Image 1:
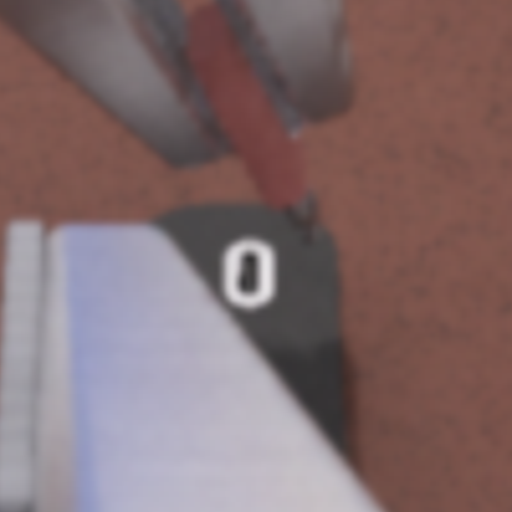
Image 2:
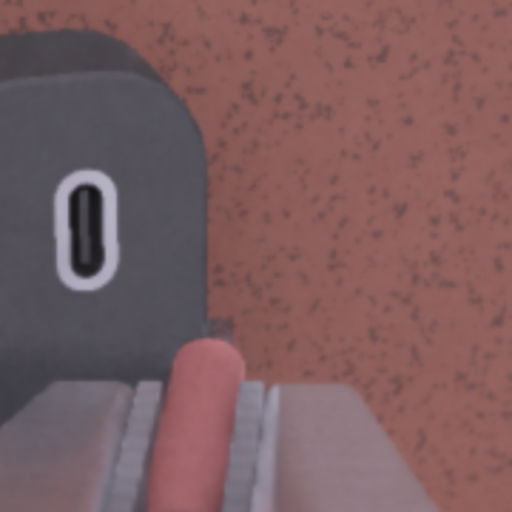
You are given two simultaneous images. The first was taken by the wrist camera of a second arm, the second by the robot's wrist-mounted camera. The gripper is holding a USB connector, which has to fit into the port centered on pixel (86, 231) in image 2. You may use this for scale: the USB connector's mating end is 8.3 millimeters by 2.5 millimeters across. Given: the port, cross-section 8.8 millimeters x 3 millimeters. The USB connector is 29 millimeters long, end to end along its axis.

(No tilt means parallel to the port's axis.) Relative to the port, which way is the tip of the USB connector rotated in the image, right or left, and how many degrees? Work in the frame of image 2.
Right, 23 degrees

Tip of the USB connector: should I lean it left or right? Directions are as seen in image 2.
Left.

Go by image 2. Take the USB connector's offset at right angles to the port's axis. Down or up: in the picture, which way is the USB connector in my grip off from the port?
down

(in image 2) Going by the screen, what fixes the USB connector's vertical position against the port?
Bring it higher

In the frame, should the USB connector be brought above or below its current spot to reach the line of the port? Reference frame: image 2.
Above

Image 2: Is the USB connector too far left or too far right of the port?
right
